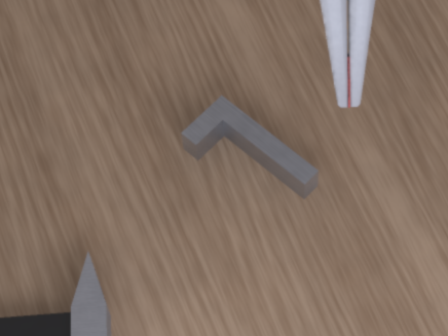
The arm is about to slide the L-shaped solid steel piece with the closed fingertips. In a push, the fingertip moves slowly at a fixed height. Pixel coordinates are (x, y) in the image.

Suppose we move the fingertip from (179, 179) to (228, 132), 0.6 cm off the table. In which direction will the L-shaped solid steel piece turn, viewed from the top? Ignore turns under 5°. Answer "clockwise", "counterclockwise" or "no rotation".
clockwise
